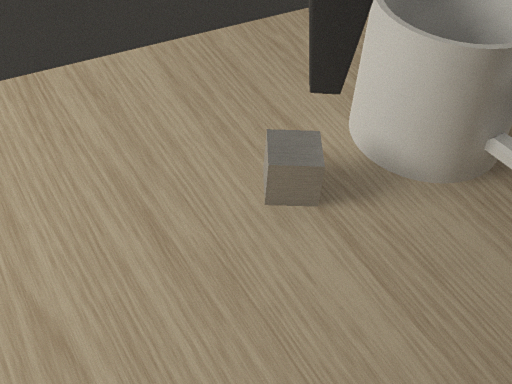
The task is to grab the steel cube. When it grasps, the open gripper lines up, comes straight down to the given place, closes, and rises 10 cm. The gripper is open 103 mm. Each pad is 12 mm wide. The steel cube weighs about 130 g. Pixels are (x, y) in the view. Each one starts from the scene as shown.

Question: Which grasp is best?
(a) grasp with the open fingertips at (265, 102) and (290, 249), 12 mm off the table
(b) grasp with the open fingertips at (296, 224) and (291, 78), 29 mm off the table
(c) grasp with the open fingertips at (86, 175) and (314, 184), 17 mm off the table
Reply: (a)

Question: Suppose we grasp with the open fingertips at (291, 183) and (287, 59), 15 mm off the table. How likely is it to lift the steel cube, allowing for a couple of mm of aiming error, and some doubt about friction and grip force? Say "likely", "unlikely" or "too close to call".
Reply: too close to call

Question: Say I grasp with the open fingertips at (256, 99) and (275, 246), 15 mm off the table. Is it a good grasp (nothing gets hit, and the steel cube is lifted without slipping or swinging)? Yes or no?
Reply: Yes

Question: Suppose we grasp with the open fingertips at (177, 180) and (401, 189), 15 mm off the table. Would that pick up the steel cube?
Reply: Yes.

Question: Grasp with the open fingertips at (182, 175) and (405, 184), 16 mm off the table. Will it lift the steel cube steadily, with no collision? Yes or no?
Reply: Yes

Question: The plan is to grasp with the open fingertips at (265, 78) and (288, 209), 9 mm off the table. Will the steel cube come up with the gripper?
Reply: Yes.

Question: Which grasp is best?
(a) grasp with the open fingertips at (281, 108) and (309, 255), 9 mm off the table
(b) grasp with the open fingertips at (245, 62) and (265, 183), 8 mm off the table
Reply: (a)
